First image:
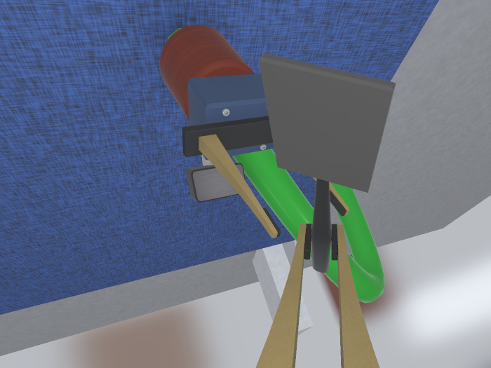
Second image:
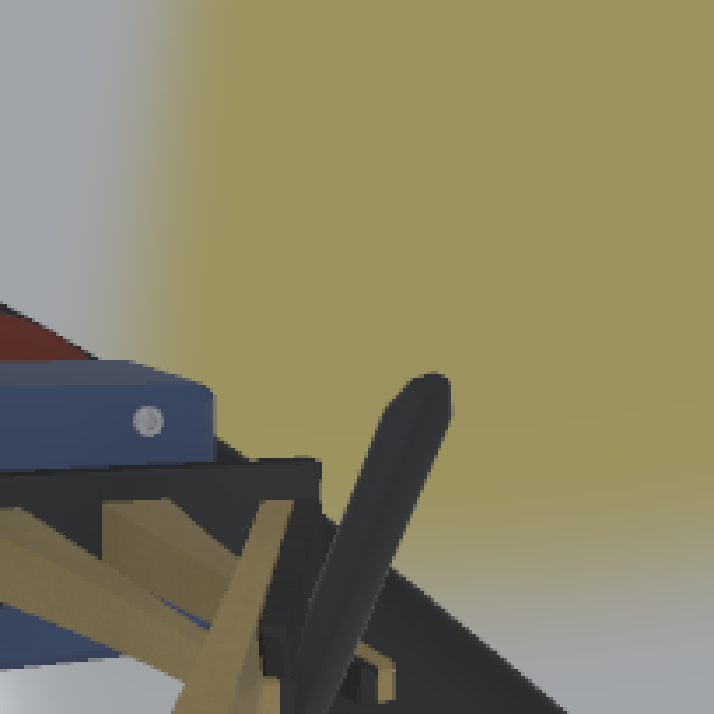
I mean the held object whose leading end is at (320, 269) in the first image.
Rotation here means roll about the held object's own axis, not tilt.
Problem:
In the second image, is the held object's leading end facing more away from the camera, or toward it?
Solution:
toward
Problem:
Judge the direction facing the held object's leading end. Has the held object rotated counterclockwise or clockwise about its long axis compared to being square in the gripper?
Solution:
counterclockwise
